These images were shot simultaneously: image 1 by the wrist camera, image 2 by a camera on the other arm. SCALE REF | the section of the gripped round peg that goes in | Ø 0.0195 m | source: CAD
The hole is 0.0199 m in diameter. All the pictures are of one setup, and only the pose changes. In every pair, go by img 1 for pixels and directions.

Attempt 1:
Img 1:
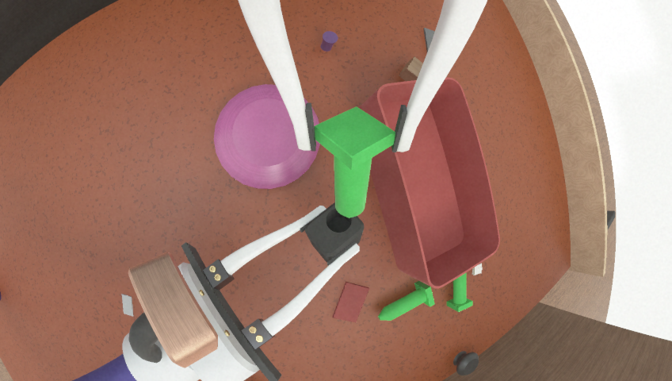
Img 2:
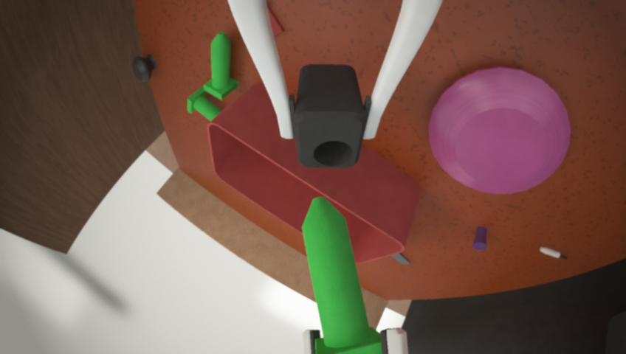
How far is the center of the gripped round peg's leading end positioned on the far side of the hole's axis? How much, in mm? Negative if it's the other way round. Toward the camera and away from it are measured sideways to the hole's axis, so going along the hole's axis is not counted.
-3.0

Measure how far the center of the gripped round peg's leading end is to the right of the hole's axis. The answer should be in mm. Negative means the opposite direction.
7.5

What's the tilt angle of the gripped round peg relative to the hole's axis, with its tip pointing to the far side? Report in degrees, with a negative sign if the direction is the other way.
-14

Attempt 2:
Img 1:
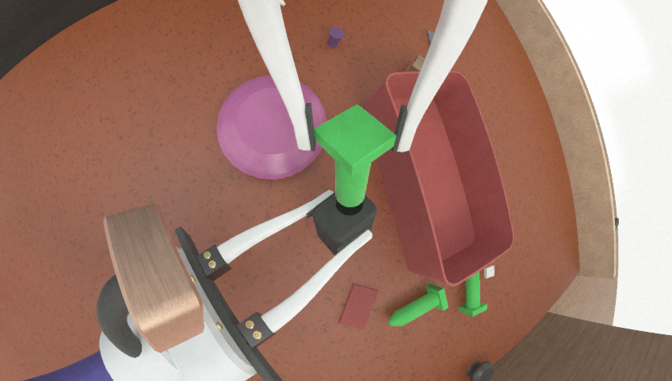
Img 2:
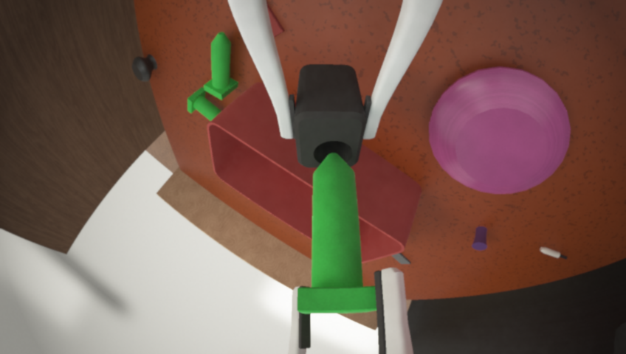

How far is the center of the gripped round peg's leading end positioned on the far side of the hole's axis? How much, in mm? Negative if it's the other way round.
-0.1

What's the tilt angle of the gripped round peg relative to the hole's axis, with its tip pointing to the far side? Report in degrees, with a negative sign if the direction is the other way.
0
